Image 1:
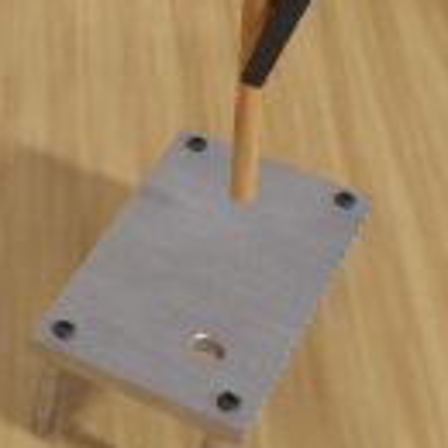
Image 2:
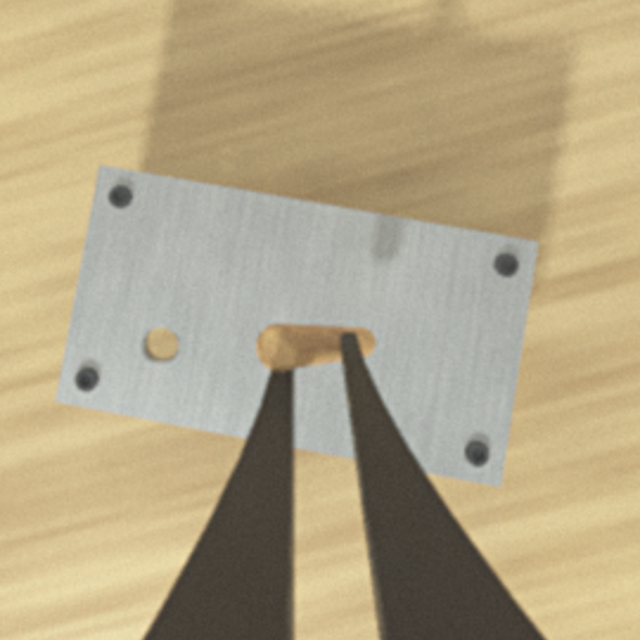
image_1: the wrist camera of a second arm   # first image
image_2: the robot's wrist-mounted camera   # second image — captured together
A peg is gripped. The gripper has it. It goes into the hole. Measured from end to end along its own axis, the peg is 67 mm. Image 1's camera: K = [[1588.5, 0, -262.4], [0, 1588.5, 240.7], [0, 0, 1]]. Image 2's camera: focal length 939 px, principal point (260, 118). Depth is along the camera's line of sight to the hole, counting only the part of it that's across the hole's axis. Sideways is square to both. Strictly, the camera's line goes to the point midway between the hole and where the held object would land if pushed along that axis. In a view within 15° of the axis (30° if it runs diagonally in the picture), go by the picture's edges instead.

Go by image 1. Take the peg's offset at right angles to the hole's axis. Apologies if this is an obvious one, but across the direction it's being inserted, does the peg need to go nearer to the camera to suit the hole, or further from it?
nearer
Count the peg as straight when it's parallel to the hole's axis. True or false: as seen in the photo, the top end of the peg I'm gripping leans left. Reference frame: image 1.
True
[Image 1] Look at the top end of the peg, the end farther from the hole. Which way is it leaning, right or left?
Left
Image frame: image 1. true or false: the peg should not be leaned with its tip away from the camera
true
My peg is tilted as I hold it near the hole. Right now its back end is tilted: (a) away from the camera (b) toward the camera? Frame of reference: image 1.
b
